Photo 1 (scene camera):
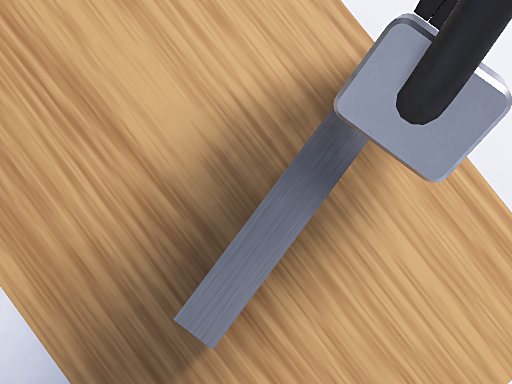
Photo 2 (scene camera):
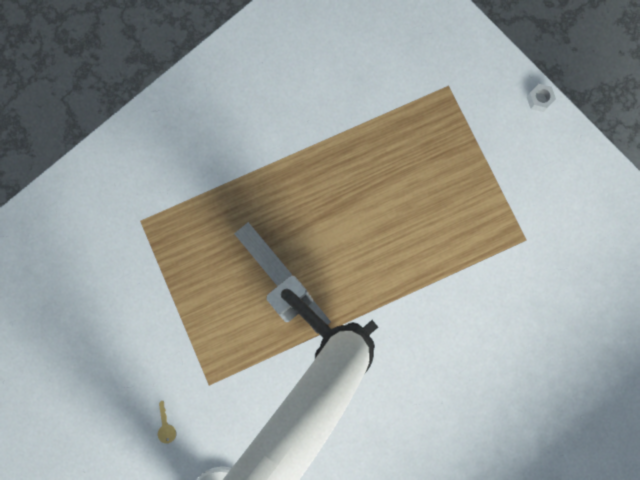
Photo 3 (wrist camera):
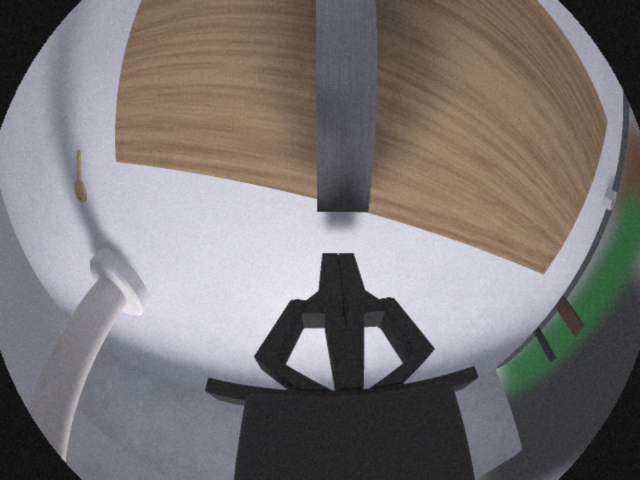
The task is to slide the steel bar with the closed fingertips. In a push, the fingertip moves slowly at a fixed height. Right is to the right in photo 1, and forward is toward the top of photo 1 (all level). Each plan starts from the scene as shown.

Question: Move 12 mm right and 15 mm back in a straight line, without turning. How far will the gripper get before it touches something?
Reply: All the way

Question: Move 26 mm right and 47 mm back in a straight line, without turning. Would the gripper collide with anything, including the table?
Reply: No
